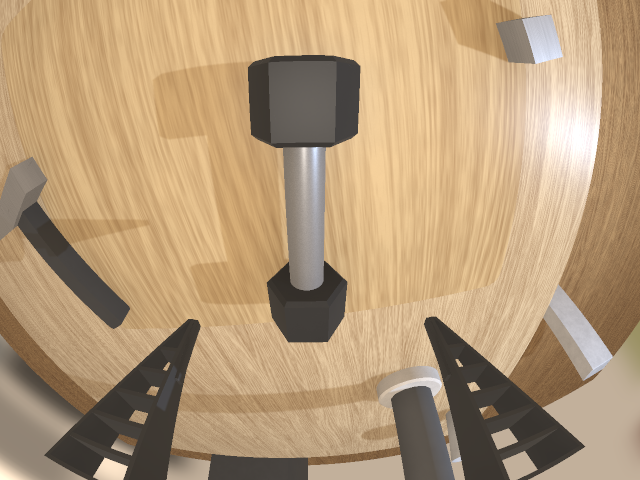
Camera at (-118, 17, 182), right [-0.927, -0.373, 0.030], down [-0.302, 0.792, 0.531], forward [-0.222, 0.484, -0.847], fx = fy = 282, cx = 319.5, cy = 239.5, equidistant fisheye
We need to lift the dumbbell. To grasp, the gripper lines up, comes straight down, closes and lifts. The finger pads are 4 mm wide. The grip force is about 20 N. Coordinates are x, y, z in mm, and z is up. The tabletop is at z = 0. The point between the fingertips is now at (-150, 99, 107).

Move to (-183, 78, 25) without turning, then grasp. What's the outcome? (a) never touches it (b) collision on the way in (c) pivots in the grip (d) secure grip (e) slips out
b

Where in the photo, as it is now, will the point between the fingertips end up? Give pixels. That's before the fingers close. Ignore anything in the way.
(371, 215)

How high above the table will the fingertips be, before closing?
25 mm

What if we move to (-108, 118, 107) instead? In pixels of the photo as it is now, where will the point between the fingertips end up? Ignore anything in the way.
(206, 327)

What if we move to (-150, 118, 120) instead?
(296, 375)

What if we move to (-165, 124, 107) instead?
(324, 363)
